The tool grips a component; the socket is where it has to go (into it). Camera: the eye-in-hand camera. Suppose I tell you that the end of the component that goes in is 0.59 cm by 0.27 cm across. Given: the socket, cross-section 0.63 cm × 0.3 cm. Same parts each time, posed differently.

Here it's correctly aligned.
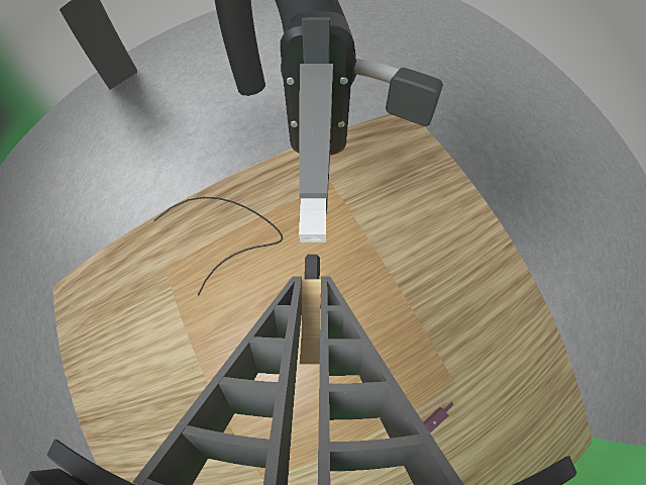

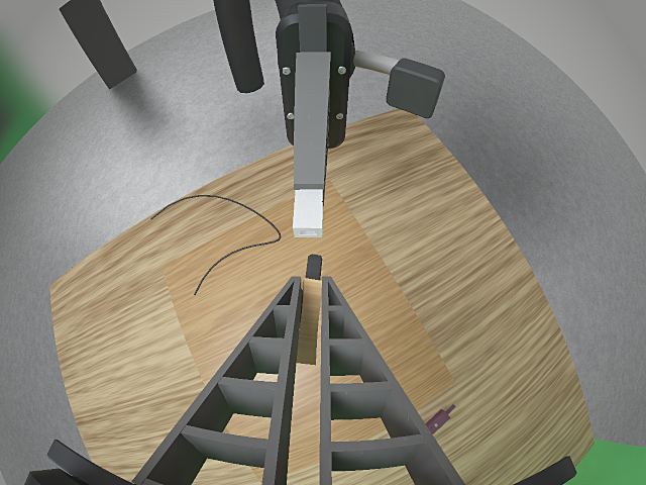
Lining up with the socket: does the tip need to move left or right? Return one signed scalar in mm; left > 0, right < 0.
3.3

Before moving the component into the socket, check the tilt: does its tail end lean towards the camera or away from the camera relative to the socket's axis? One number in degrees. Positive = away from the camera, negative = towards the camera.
0

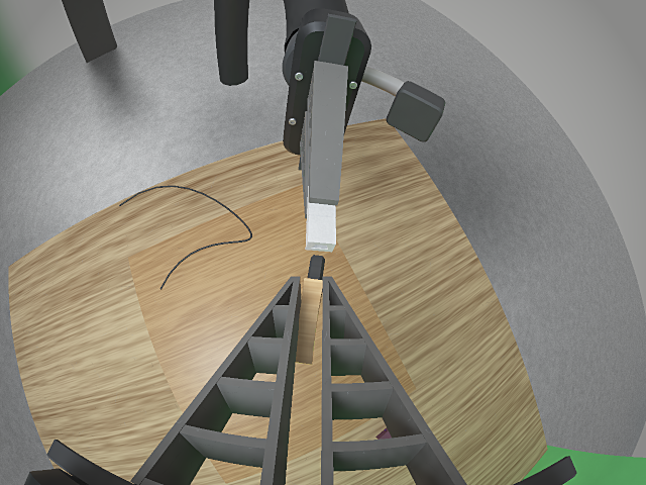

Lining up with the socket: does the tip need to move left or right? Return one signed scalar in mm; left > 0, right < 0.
-0.9

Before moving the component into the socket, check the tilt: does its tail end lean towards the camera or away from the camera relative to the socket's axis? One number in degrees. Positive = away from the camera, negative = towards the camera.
-3

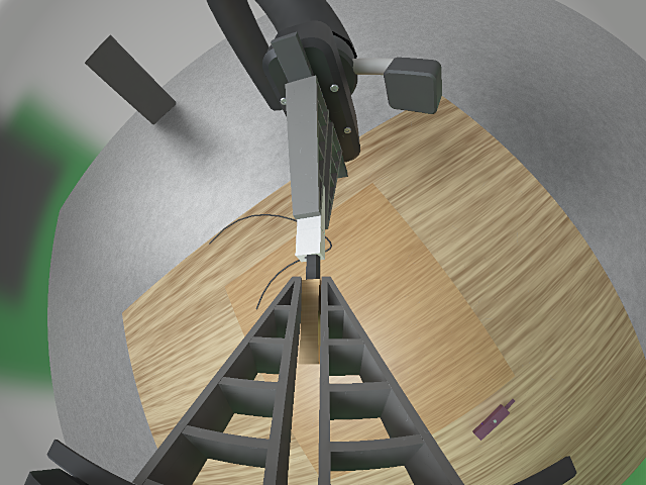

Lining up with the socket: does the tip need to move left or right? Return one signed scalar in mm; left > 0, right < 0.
0.8

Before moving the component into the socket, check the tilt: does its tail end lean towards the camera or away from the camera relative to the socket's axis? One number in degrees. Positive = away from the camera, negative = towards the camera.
0

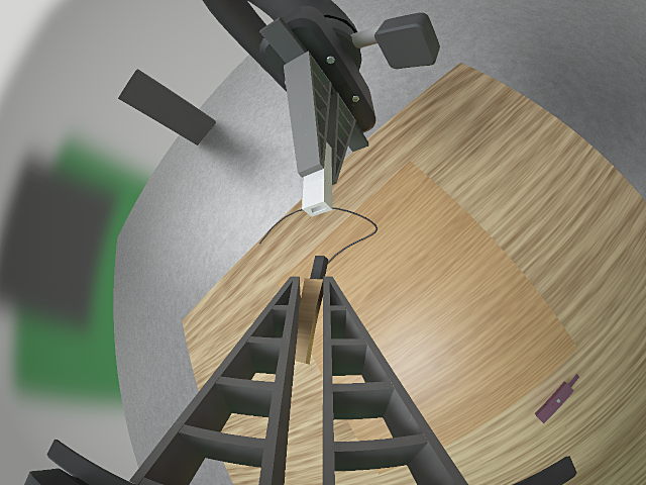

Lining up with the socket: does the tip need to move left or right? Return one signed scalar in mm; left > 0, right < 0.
1.7

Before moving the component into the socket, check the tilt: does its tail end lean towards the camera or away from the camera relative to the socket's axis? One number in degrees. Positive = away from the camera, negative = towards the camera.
-4

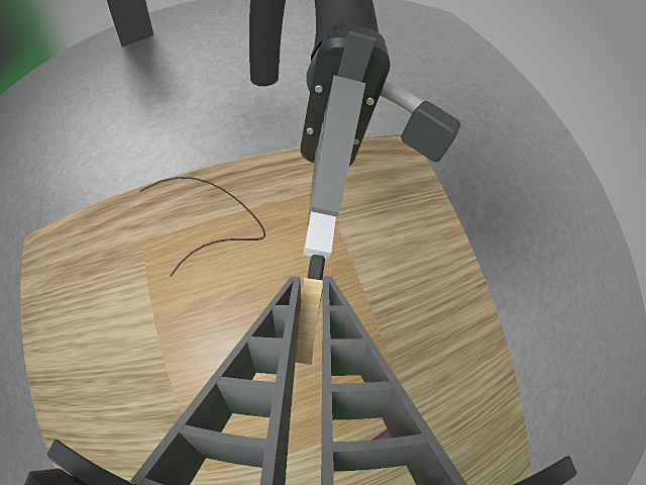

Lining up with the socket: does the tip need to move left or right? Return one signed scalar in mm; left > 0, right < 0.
0.6

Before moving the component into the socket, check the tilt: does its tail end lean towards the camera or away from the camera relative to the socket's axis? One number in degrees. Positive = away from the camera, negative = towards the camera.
0

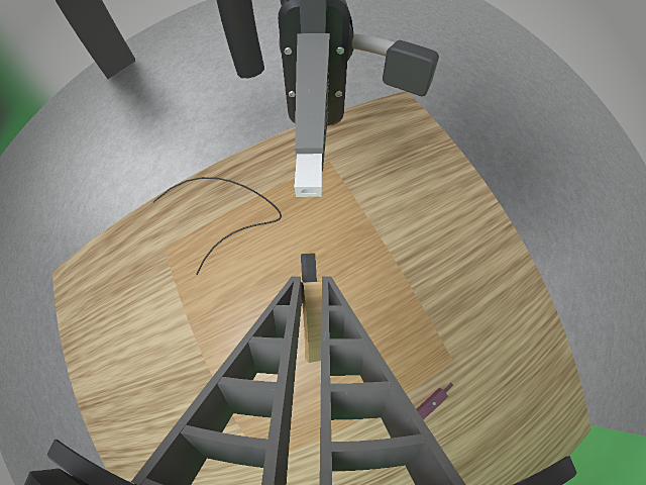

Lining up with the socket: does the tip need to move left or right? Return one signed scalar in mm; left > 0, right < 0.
1.1

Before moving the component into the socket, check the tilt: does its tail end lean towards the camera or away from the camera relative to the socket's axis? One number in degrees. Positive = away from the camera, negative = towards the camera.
20

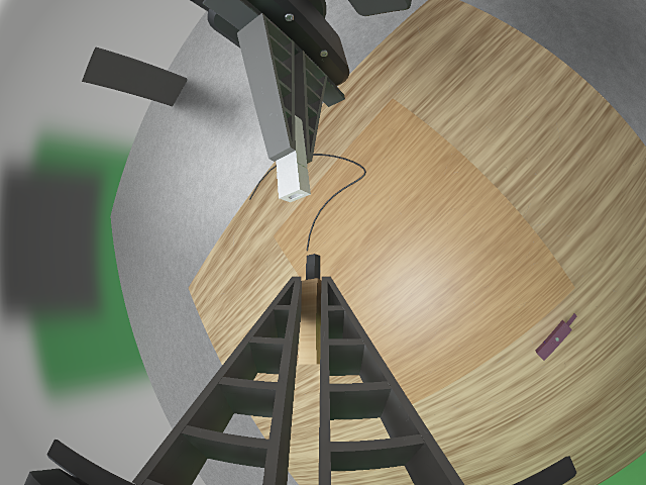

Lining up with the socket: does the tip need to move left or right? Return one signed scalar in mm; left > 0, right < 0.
4.2

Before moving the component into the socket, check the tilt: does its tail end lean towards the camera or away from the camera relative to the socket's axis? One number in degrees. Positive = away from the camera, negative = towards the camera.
-14
